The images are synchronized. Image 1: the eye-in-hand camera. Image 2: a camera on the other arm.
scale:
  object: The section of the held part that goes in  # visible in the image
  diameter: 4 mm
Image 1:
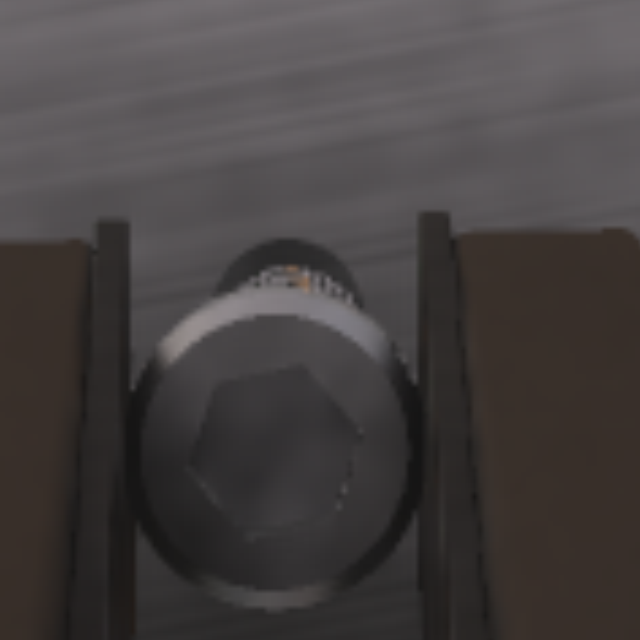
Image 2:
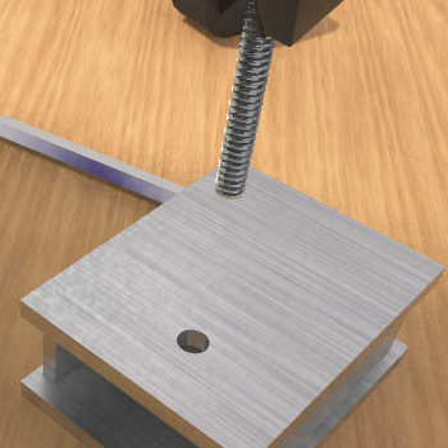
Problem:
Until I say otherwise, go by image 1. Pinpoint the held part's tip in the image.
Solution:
[292, 340]
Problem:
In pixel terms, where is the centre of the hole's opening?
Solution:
[287, 316]
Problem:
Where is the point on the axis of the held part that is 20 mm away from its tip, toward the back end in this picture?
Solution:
[282, 404]
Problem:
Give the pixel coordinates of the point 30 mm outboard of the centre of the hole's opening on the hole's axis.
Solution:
[291, 392]
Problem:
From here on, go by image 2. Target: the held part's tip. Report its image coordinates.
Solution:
[229, 191]
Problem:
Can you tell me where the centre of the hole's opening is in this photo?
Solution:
[193, 341]
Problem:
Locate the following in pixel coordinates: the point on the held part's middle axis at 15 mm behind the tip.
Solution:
[249, 88]
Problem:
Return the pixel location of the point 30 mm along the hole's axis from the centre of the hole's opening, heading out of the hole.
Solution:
[225, 181]
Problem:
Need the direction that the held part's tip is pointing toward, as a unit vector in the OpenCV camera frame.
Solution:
[-0.01, 0.72, 0.69]
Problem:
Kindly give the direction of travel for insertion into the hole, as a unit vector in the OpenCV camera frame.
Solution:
[-0.02, 0.71, 0.70]
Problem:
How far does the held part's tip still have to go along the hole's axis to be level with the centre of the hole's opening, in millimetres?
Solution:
28.0 mm
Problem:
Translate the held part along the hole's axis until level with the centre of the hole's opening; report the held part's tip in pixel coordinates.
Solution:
[199, 338]
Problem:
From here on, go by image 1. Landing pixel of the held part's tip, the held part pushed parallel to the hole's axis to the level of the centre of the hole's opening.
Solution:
[288, 279]
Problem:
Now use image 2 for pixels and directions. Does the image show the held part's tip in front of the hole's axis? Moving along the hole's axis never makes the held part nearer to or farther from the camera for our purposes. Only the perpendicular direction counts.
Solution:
no
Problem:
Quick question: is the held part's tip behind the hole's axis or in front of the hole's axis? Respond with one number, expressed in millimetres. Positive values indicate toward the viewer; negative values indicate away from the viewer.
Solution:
-0.9
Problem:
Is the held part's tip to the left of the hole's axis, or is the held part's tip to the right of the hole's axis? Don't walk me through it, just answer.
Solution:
right
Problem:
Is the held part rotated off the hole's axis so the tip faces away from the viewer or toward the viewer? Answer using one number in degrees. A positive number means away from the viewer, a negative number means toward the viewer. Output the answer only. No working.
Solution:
-1
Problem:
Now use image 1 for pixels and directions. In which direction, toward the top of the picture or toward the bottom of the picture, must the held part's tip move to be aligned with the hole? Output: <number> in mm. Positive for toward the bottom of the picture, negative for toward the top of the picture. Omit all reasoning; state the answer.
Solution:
1.2
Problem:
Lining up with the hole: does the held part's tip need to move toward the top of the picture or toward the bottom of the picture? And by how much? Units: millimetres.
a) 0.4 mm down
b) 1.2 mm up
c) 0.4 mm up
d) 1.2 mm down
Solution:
d
